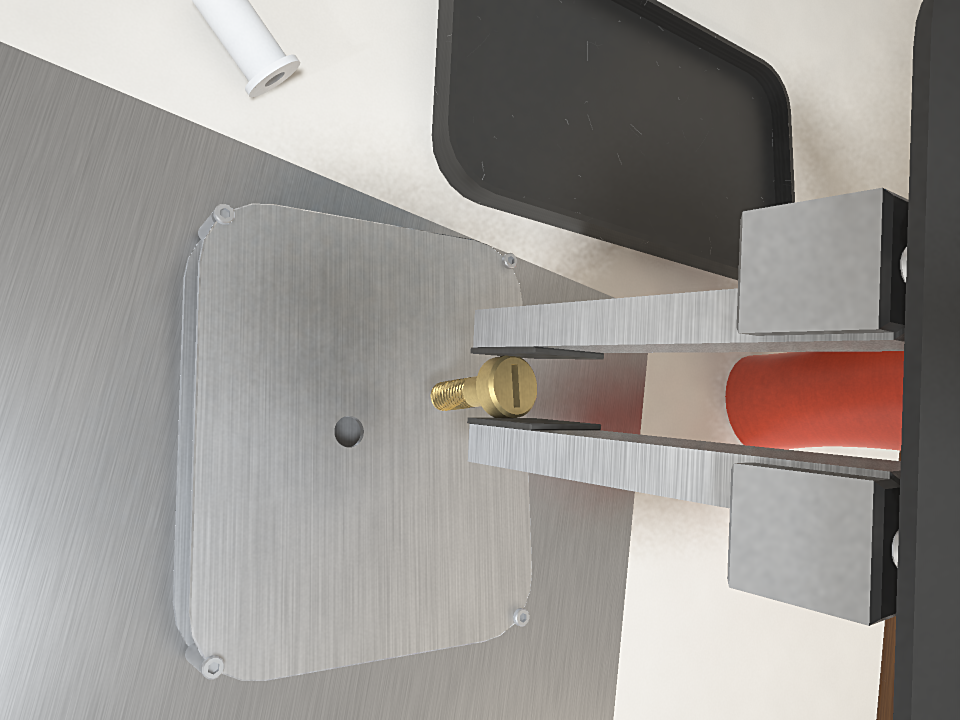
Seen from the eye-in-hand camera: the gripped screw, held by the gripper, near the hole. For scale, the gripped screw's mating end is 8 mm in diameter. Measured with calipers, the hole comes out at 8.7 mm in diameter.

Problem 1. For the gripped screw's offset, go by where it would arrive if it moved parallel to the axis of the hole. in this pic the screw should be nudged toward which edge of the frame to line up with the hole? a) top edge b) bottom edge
b
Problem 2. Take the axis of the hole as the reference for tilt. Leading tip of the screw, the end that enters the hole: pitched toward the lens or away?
Toward the lens
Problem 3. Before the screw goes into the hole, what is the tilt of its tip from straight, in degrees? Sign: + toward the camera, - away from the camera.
+4°
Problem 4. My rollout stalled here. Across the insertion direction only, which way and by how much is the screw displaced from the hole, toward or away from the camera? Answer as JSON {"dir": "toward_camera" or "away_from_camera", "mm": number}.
{"dir": "away_from_camera", "mm": 19.7}
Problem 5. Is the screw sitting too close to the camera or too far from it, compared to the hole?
Too far
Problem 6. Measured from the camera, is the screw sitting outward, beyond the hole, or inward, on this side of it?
Outward
